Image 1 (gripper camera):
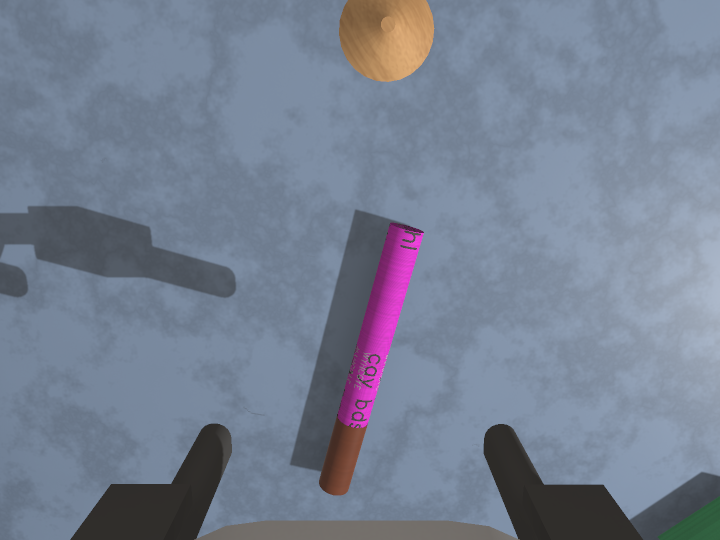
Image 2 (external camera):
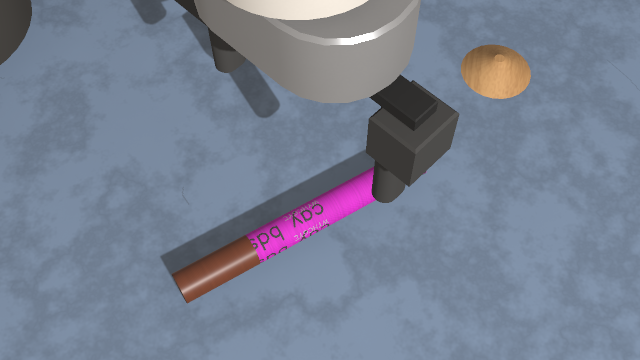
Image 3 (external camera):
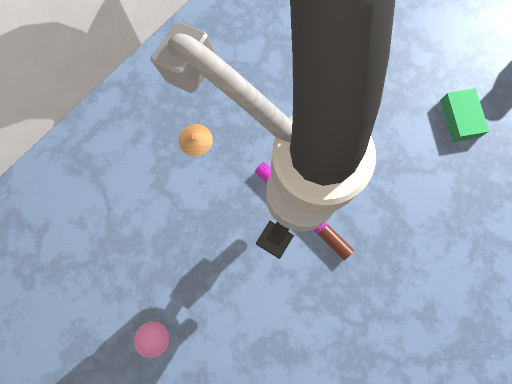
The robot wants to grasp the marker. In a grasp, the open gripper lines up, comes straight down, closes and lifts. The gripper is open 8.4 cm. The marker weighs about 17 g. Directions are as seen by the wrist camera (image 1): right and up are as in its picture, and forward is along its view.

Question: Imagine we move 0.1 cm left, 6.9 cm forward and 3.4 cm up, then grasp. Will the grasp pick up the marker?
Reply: Yes.
